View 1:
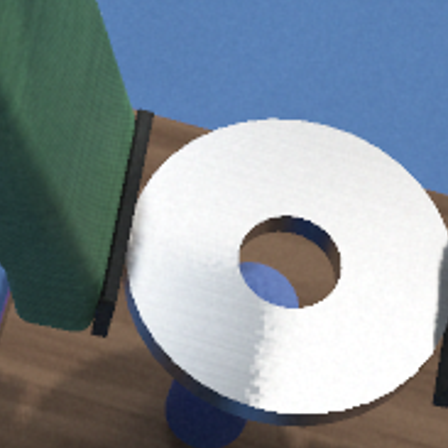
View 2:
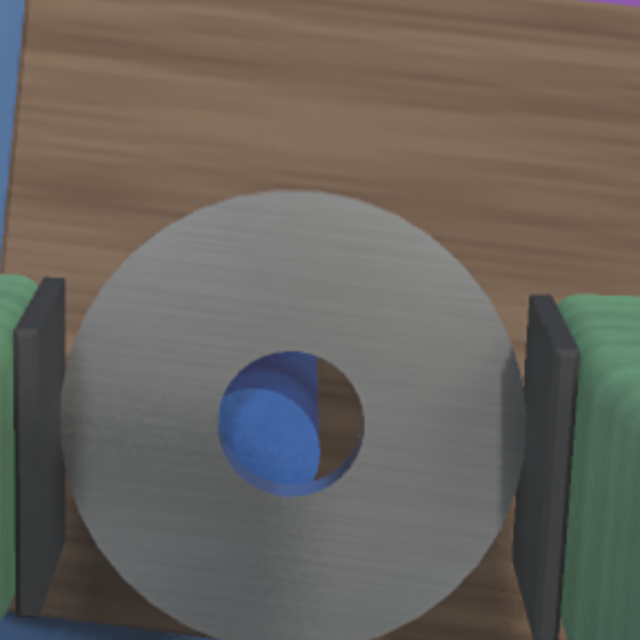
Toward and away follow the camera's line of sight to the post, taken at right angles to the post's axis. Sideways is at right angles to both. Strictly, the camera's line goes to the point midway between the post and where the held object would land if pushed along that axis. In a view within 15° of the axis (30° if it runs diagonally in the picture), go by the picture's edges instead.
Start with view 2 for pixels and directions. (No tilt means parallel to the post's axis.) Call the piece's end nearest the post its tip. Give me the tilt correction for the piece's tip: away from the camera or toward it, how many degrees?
Toward the camera, 4°
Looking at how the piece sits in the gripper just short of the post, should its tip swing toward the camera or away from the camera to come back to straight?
Its tip should swing 4° toward the camera.
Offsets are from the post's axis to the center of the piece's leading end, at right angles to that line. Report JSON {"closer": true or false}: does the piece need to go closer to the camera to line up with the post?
{"closer": false}
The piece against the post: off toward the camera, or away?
toward the camera
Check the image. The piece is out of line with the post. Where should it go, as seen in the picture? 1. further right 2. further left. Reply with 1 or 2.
2
